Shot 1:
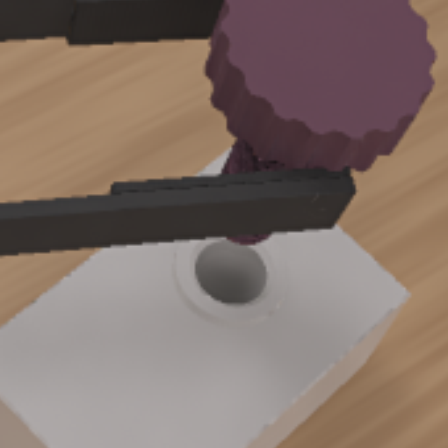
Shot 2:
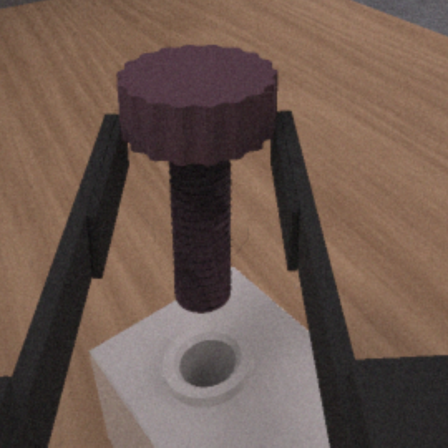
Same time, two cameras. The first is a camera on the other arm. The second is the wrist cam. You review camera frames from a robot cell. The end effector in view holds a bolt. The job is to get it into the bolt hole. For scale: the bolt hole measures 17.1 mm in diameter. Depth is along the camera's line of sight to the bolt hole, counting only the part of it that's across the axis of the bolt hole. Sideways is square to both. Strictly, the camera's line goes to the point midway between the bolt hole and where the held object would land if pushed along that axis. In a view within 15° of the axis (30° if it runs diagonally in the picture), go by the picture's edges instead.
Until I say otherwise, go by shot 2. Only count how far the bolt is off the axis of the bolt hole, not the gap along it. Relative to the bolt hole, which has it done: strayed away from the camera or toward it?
toward

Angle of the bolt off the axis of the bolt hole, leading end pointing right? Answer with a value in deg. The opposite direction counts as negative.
-5
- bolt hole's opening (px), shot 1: (232, 268)
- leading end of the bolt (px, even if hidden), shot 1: (242, 213)
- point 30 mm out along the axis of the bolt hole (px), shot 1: (261, 199)
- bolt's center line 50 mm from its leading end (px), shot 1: (305, 89)
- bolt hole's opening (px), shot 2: (207, 358)
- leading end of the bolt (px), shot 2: (203, 293)
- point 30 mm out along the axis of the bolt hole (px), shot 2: (196, 278)
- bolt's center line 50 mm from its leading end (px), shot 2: (199, 133)
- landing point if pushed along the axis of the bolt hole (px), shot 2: (213, 369)
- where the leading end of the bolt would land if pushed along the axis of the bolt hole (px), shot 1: (217, 276)
